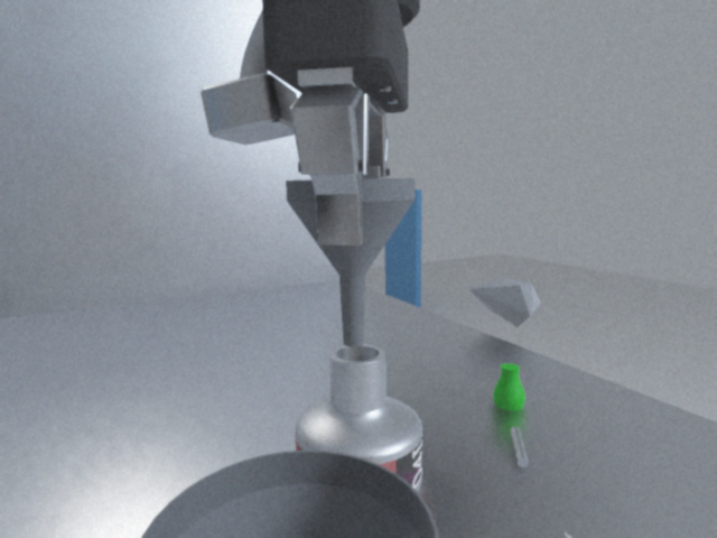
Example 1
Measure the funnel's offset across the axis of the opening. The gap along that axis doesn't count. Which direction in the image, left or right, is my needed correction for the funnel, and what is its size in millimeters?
Right, 2 mm

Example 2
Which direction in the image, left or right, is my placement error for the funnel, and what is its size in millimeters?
Left, 2 mm
